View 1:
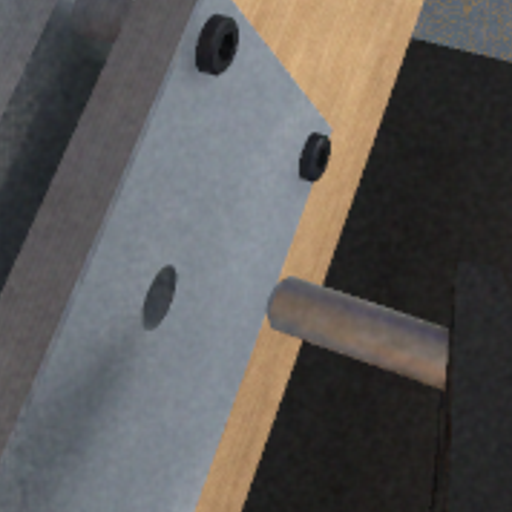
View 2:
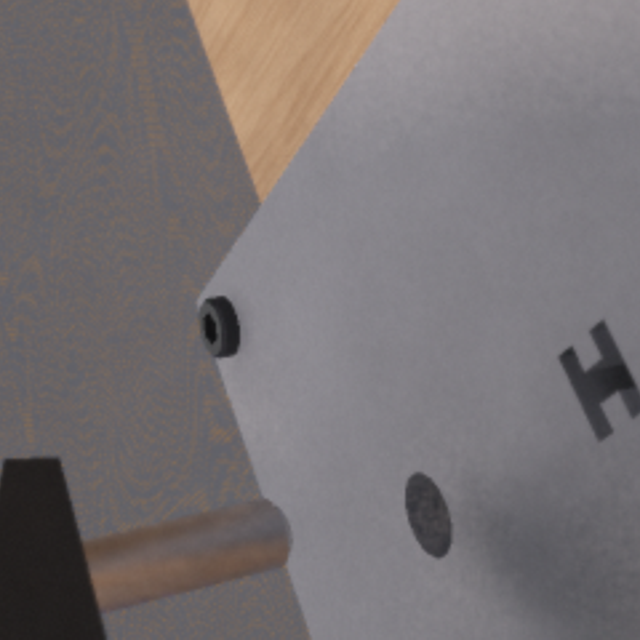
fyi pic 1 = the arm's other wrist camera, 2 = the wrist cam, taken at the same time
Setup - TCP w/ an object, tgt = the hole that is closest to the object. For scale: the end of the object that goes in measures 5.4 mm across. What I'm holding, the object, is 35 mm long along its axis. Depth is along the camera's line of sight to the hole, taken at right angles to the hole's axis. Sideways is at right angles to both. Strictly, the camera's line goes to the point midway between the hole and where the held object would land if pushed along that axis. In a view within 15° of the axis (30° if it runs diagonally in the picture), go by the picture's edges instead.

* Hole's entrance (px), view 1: (159, 297)
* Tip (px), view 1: (275, 299)
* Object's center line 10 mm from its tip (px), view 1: (364, 330)
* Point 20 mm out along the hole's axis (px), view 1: (341, 356)
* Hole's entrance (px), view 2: (427, 515)
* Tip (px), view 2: (281, 530)
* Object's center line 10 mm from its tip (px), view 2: (167, 558)
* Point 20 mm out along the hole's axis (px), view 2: (197, 566)
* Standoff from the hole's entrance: 11 mm
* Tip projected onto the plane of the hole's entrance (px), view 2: (401, 504)
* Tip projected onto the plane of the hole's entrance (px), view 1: (179, 269)
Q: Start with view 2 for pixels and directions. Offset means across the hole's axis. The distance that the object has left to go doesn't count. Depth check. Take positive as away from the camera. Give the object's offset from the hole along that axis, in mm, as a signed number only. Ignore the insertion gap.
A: +4
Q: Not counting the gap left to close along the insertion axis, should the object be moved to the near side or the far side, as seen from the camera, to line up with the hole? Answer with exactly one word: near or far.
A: near
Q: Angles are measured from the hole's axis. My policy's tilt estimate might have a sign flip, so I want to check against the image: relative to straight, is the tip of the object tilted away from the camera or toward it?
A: The tip is tilted away from the camera.
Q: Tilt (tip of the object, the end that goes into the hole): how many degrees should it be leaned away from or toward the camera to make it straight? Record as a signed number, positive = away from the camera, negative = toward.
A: -1.9°
